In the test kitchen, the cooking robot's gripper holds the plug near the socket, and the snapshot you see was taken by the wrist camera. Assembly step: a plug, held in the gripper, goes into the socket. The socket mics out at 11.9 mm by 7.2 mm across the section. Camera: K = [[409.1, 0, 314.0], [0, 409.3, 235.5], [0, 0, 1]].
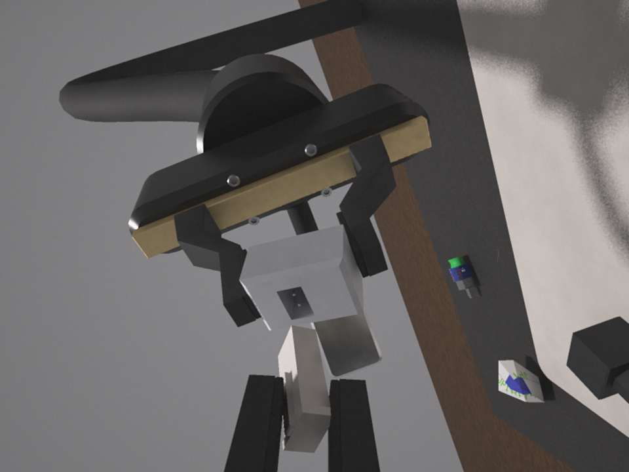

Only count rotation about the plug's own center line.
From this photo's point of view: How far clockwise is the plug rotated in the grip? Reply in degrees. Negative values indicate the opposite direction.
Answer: 17.7
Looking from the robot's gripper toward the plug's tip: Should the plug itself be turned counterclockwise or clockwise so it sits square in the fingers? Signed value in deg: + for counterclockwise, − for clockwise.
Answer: 17.7
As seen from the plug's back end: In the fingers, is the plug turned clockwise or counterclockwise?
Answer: clockwise
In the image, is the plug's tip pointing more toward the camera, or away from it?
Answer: away
